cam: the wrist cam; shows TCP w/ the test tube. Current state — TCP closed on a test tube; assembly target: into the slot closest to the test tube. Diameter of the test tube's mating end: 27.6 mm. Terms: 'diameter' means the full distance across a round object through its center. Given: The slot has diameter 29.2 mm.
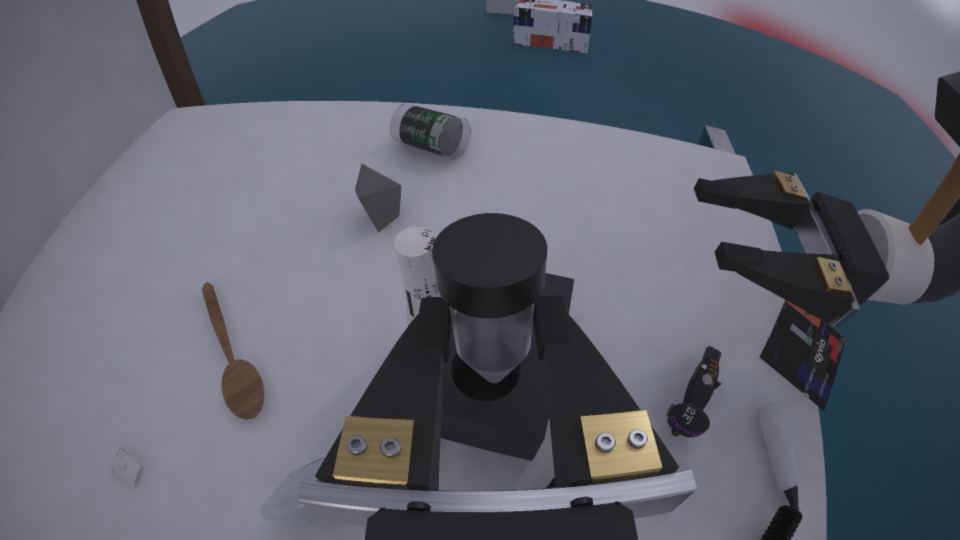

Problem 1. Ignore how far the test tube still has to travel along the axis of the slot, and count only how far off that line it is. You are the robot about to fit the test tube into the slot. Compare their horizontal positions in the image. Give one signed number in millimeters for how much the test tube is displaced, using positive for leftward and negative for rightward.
-3.6 mm
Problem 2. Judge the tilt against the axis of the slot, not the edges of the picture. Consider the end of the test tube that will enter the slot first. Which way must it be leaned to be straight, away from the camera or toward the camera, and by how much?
Away from the camera, 8.7°
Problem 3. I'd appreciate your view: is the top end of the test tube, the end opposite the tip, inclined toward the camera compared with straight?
No
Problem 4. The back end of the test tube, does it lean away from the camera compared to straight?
Yes
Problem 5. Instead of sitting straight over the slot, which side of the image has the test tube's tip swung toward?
Right
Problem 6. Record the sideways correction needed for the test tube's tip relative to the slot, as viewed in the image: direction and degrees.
Left, 2.3°
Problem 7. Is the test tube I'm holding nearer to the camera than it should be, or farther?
It's nearer than it should be.
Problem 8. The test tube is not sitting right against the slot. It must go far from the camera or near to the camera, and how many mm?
Far from the camera, by 4.0 mm.
